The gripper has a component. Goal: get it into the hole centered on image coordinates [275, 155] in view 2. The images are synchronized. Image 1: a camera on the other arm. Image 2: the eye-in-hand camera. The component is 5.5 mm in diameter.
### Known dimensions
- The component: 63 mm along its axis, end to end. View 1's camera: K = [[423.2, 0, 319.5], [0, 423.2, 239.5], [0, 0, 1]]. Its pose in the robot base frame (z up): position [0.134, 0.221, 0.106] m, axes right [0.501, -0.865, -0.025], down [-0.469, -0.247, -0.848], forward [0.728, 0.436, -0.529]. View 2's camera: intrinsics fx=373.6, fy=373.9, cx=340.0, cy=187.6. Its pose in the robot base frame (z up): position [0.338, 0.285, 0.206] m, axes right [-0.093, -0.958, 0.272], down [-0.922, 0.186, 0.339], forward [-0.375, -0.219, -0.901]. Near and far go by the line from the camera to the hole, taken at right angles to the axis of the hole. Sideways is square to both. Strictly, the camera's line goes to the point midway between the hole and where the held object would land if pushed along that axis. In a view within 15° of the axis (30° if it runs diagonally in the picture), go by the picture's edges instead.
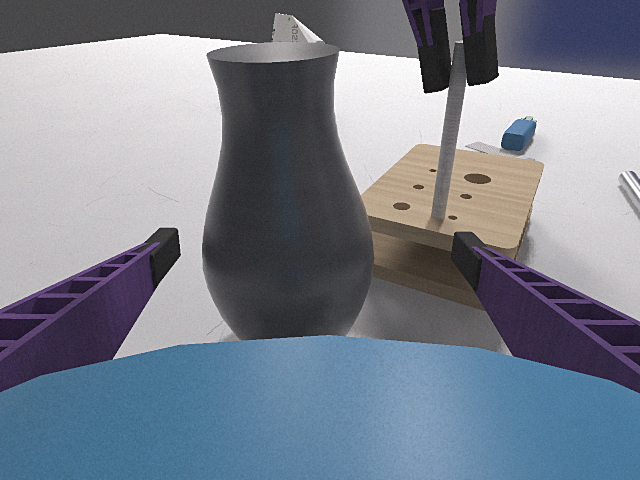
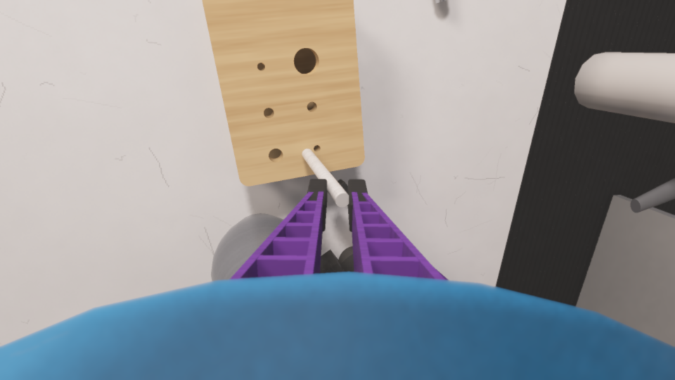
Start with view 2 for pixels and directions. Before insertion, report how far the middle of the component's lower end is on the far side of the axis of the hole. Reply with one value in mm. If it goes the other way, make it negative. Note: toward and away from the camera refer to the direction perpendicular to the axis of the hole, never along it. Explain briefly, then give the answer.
View 2: tip at (307, 153), hole at (275, 155)
View 1: tip at (437, 216), hole at (401, 206)
Let g be the gap along the axis, d the offset away from view 2's camera, and s the offset to the right in view 2
s ≈ 14.0 mm
In view 2 it looks 5.5 mm out along the axis: 0.28 g + 0.95 d - 0.13 s = 5.5
In view 1 it looks -3.0 mm out along the axis: 0.89 g - 0.46 d + 0.02 s = -3.0
Solving: g = 0.3 mm, d = 7.6 mm
Final answer: +7.6

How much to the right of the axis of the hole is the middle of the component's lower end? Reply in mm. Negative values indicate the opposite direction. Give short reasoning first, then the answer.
Tip at (307, 153), hole at (275, 155)
Gap along the axis ≈ 0.2 mm
Pushed straight in, it lands at (307, 153)
Its miss has a component of 27.8 px to the right
Scale that way ≈ 1.99 px/mm
Offset = 27.8 / 1.99 = 14.0 mm
Final answer: +14.0

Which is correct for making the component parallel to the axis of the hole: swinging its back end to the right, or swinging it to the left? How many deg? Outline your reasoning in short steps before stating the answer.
Tip at (307, 153)
50 mm back along its center line: (333, 187)
If it were straight, that would be at (331, 186)
The difference has a component of 0.8 px to the right
At about 2.56 px/mm, that's 0.8 / 2.56 = 0.3 mm
Its back end leans asin(0.3 / 50) = 0° that way
Final answer: 0°

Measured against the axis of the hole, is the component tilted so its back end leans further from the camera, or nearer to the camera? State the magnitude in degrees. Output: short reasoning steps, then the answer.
If it were straight, the component would be seen about 19° from end-on
It's seen about 19° from end-on
Its back end leans 19 - 19 = 0°
Final answer: 0°
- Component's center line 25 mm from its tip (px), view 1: (446, 156)
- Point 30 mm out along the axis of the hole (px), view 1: (407, 135)
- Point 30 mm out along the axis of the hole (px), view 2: (283, 173)
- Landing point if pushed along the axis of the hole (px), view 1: (437, 216)

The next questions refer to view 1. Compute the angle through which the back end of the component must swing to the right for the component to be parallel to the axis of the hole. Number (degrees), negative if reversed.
0

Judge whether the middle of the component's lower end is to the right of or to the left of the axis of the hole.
Right

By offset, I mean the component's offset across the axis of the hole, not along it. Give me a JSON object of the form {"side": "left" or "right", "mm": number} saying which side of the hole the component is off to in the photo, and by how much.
{"side": "right", "mm": 14.7}
